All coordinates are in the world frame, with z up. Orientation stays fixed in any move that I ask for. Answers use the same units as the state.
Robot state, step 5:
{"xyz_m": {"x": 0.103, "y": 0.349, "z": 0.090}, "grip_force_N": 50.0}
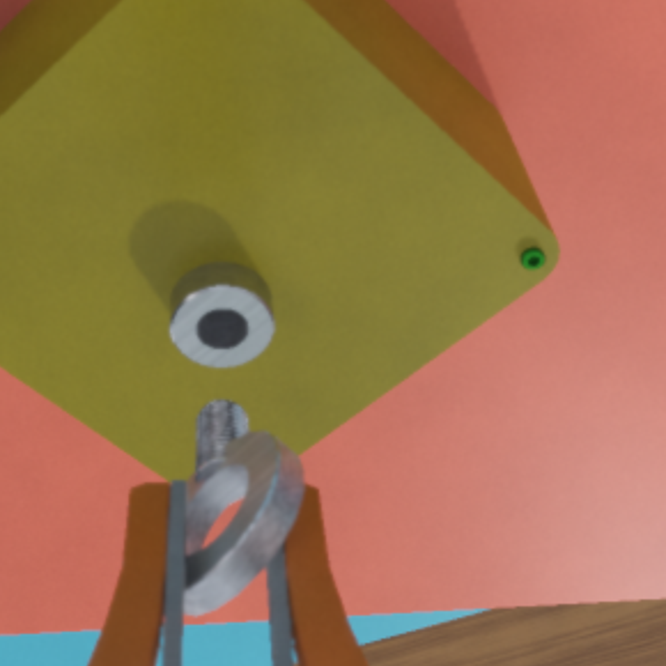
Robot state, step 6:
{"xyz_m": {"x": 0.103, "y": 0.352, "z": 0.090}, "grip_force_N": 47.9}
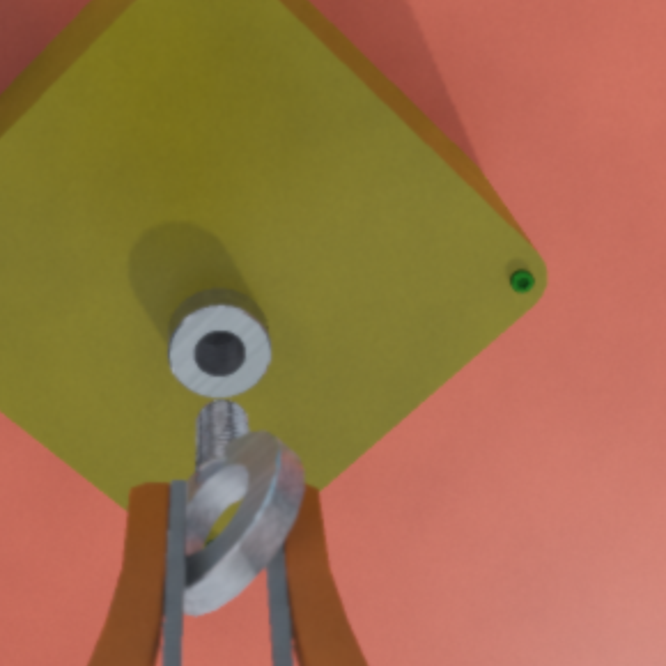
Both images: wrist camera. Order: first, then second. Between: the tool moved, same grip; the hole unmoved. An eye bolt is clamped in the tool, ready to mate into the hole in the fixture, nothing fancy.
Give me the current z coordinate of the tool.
0.090
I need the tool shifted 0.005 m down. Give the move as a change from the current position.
{"x": 0.000, "y": 0.000, "z": -0.005}
